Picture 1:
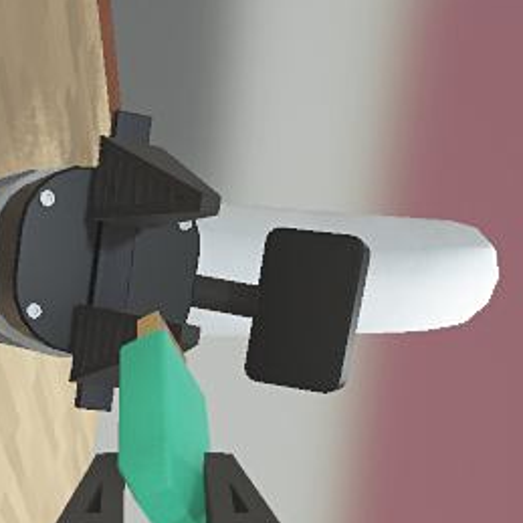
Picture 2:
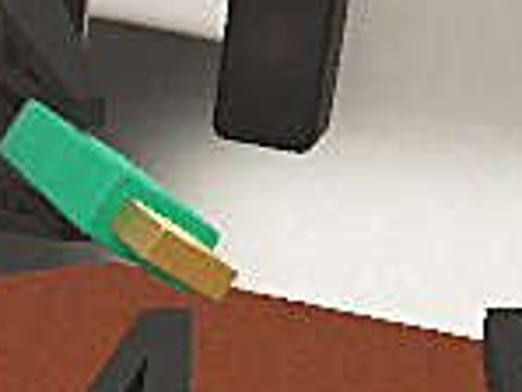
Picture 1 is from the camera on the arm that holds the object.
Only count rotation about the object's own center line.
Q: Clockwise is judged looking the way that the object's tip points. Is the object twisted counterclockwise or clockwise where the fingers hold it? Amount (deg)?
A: 29 deg counterclockwise
